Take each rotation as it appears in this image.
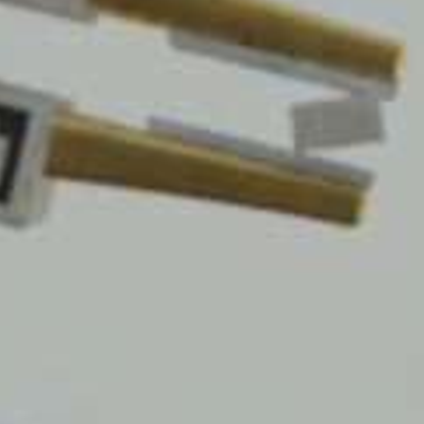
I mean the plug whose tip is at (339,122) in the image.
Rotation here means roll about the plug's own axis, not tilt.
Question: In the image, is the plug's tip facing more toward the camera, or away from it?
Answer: Toward
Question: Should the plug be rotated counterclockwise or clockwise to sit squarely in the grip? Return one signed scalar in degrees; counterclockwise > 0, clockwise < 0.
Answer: -22
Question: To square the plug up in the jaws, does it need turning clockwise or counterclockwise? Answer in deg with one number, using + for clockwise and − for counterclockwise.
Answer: +22
